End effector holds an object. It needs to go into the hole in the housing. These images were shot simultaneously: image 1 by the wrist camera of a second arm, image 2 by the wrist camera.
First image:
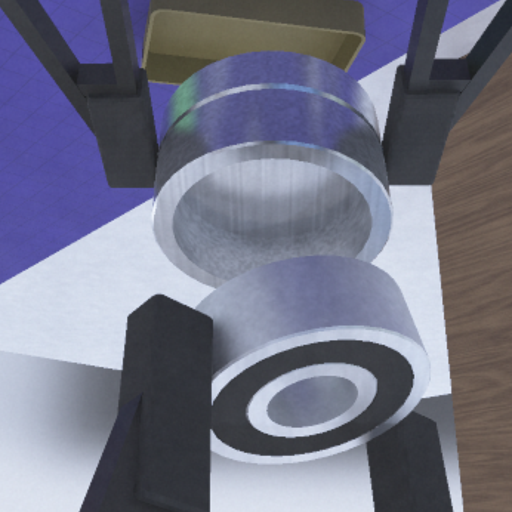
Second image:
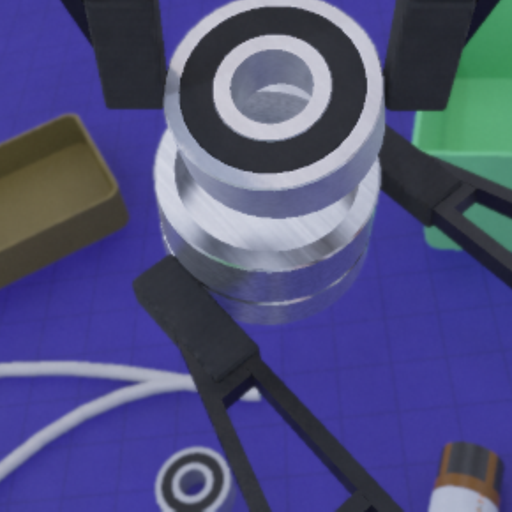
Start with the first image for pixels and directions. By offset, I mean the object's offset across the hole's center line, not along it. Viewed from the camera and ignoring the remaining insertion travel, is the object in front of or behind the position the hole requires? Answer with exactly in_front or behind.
in_front
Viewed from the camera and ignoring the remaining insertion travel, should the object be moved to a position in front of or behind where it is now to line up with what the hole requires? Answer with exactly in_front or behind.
behind
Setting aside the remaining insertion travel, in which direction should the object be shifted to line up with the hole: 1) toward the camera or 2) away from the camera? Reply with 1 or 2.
2
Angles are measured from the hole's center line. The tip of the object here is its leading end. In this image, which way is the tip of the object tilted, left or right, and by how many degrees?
Left, 11 degrees
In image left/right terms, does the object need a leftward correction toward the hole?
Yes
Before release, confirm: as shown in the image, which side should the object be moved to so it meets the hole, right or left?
Left
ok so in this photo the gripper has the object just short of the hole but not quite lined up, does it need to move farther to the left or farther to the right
farther to the left
